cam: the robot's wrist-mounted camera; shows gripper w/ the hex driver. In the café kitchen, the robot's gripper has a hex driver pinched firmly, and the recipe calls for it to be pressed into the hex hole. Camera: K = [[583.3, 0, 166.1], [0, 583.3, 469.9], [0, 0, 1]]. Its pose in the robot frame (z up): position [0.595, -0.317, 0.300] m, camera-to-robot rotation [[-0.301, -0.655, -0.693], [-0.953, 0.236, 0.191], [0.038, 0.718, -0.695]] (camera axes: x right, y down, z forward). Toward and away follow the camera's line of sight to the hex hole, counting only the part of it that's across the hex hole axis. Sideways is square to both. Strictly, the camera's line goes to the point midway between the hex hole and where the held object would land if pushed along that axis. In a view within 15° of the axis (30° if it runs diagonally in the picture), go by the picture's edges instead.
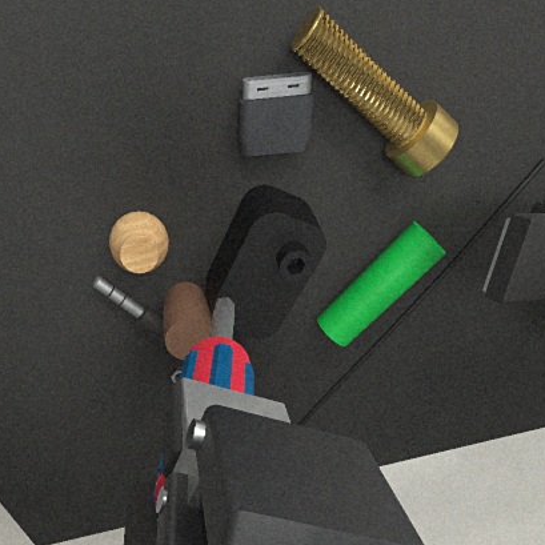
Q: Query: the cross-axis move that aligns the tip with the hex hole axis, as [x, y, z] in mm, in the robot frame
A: [-18.5, -32.7, 0.0]

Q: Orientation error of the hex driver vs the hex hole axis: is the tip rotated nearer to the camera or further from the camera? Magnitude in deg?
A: 14 degrees further

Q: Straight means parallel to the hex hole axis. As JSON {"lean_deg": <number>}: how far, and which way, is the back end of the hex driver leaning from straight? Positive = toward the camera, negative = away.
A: {"lean_deg": 14}

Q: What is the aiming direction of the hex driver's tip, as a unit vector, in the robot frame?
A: [-0.23, -0.09, -0.97]

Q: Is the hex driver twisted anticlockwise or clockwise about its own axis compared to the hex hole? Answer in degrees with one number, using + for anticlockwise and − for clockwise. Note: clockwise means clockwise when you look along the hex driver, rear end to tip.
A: 4

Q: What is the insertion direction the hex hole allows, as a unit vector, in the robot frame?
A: [0.00, 0.00, -1.00]

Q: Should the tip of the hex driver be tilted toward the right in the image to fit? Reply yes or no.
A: no

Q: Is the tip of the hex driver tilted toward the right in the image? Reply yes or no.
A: yes

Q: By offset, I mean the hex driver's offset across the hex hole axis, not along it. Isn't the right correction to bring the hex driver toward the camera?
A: No
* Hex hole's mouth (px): (295, 266)
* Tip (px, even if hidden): (224, 306)
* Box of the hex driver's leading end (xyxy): [216, 298, 233, 314]
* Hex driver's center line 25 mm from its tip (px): (221, 331)
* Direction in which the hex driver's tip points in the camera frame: [0.12, -0.57, 0.81]
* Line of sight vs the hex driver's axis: 19 degrees
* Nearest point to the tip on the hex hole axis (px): (318, 322)
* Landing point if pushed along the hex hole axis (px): (213, 250)
